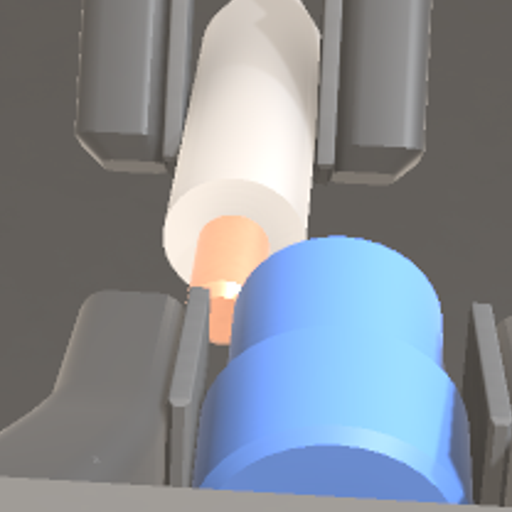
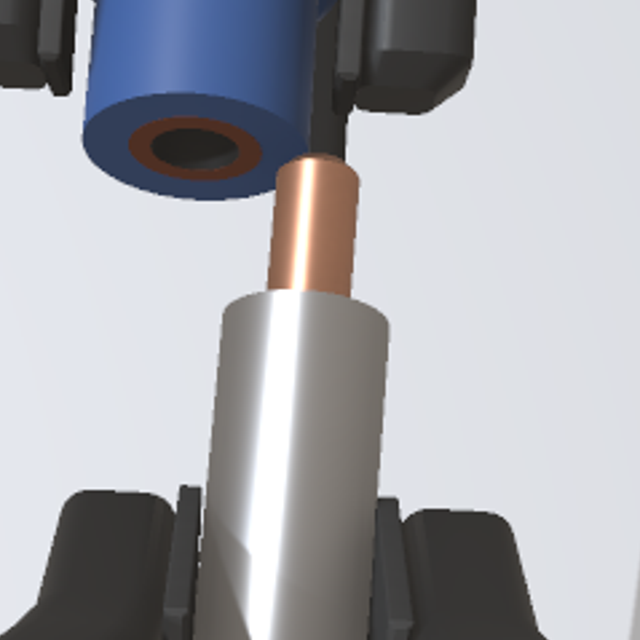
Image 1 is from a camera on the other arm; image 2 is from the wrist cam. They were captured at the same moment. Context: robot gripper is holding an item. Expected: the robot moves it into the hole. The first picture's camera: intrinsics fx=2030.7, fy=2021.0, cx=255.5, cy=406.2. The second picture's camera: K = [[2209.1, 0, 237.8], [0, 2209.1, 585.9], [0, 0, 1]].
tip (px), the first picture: (222, 319)
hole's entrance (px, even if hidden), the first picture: (336, 324)
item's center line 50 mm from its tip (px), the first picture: (267, 22)
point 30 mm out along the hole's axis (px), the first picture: (343, 117)
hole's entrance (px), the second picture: (195, 149)
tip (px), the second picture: (319, 166)
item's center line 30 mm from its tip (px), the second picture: (282, 606)
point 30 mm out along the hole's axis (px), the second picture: (161, 585)
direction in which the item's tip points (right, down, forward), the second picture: [0.09, -0.96, 0.25]
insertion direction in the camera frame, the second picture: [0.06, -0.96, 0.28]
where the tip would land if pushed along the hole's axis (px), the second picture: (319, 160)
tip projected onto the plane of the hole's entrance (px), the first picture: (221, 322)
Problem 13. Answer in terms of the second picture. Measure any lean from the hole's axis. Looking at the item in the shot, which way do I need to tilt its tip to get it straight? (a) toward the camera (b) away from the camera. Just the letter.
b
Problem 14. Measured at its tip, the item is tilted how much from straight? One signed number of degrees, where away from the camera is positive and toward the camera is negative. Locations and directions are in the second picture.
-1.8°
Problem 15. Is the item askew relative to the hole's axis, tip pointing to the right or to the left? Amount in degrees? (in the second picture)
right, 1.2°
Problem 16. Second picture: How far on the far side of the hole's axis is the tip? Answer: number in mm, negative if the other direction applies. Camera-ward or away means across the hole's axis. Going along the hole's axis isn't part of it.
0
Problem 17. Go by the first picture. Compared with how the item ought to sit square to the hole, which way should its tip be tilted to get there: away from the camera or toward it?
Away from the camera
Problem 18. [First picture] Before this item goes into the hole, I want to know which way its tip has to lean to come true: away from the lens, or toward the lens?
Away from the lens
